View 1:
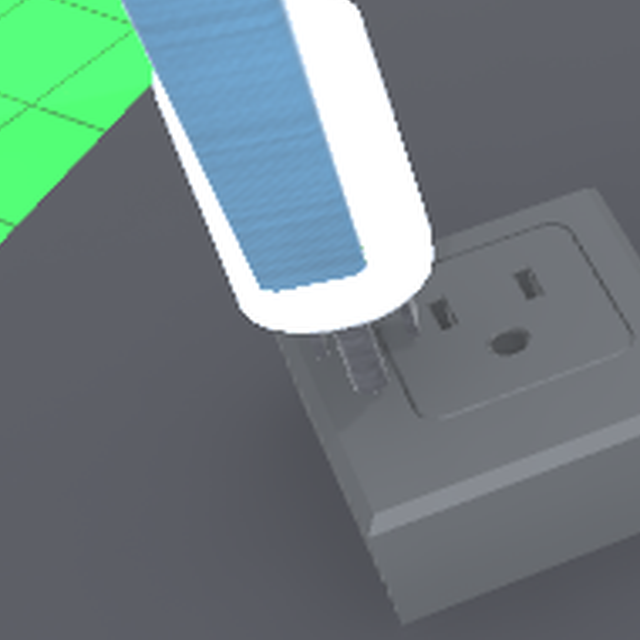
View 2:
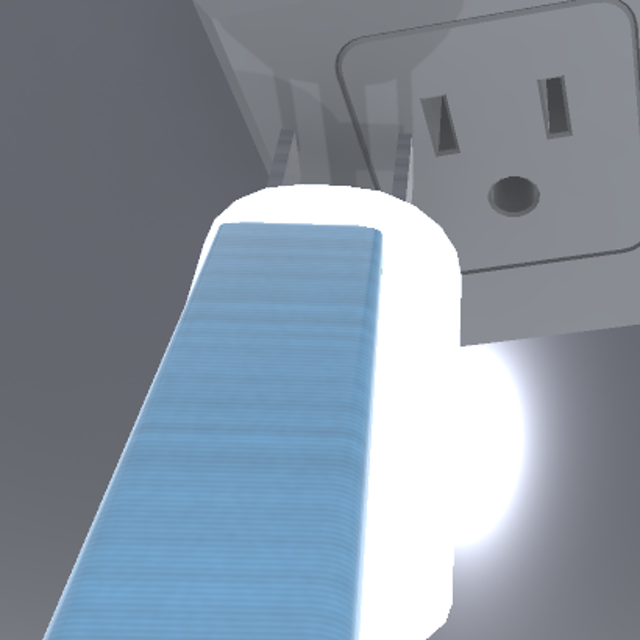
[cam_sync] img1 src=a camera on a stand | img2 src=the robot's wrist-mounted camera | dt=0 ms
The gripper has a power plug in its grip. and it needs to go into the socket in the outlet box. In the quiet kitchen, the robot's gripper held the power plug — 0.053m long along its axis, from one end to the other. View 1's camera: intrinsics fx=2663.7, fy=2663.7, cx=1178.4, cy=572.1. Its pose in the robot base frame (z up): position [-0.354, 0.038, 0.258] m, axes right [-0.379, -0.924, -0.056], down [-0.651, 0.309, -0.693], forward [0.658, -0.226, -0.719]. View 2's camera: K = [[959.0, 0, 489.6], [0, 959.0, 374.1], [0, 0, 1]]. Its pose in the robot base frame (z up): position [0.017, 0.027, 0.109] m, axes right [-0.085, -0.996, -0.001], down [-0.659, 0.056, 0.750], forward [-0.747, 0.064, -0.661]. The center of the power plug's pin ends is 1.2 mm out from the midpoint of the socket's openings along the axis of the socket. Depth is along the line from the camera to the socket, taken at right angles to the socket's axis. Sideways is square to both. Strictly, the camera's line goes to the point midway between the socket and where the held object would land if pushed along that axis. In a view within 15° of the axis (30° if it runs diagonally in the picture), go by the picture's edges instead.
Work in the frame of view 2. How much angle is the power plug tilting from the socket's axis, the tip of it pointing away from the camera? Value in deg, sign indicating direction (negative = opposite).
0.0

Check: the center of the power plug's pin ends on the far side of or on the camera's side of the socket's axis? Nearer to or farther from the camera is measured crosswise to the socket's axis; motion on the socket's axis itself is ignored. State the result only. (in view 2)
far side

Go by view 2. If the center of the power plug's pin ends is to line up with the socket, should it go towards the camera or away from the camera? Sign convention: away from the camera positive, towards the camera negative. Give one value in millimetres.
-6

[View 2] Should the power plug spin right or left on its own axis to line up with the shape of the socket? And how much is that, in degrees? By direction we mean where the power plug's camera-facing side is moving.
left, 12.8°

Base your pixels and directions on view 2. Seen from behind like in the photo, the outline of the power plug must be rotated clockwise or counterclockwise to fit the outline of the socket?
counterclockwise
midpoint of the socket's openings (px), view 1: (495, 317)
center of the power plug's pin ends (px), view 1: (370, 358)
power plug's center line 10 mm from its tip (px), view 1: (349, 302)
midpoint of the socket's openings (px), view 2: (505, 155)
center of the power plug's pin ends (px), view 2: (352, 190)
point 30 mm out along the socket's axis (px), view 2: (508, 350)
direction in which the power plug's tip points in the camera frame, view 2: [0.00, -0.75, 0.66]
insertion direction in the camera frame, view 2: [0.00, -0.75, 0.66]
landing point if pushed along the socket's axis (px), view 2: (353, 183)
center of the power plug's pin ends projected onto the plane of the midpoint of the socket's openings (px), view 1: (372, 364)

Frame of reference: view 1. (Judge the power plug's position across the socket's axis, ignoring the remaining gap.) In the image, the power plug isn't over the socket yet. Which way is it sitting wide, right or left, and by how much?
Left, 18 mm
